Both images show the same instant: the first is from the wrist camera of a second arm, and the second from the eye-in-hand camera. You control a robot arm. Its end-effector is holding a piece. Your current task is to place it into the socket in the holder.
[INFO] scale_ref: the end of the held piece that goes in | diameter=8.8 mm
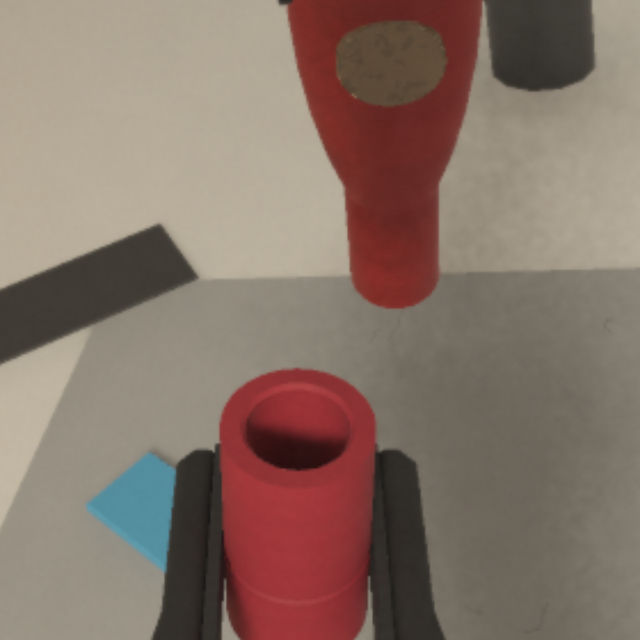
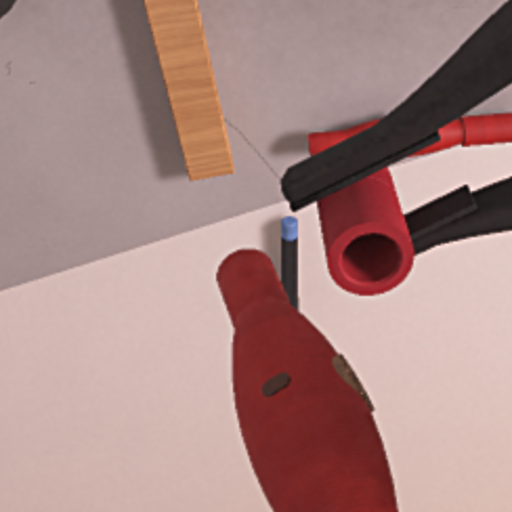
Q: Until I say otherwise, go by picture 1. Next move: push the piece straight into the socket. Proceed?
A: Not yet. Swing the piece's back end 4° to the right and 10° away from the viewer, pivoting on its tip. Shift the piece 9 mm to the left and 18 mm toward the viewer. Then push it straight in.
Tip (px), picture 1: [394, 275]
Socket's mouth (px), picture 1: [297, 425]
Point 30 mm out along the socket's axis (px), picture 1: [299, 137]
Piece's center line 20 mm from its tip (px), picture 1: [388, 126]
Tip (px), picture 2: [244, 271]
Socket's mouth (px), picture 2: [370, 259]
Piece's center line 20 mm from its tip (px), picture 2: [276, 350]
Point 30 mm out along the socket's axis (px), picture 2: [400, 384]
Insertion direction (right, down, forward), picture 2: [-0.15, -0.47, 0.87]
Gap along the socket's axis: 2 mm
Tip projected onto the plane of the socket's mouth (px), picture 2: [243, 262]
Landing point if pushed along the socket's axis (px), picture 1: [393, 294]
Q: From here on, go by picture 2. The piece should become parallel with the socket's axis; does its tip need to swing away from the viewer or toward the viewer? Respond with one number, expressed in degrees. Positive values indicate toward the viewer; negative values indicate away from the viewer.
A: -1
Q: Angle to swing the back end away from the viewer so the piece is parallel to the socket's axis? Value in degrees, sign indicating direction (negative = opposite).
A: -1
